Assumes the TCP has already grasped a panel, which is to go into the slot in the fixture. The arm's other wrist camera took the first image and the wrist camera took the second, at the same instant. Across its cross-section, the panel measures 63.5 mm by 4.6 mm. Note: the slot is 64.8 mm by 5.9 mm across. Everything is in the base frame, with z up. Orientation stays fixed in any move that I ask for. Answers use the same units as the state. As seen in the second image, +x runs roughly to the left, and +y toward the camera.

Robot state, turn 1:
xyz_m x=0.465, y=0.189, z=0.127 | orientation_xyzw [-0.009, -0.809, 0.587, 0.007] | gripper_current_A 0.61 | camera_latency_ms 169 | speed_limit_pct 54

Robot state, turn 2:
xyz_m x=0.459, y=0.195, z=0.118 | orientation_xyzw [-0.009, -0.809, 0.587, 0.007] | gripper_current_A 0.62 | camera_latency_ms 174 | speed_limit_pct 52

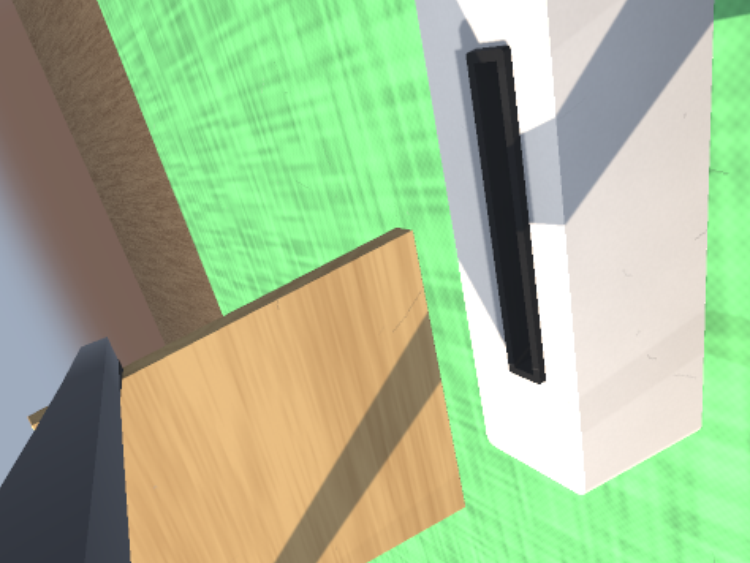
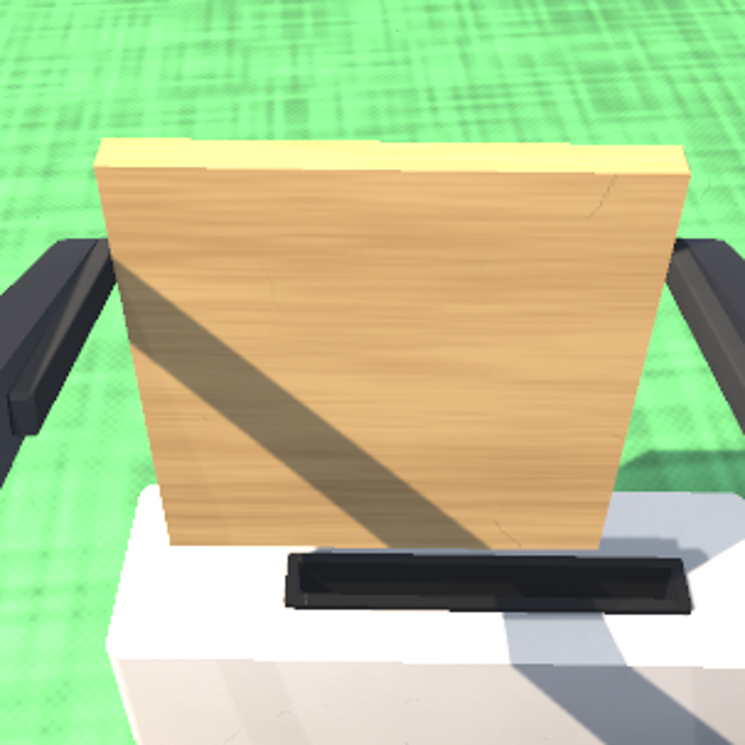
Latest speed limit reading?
52%
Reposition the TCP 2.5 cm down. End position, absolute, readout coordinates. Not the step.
x=0.459, y=0.195, z=0.093
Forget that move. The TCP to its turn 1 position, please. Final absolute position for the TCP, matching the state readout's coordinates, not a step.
x=0.465, y=0.189, z=0.127
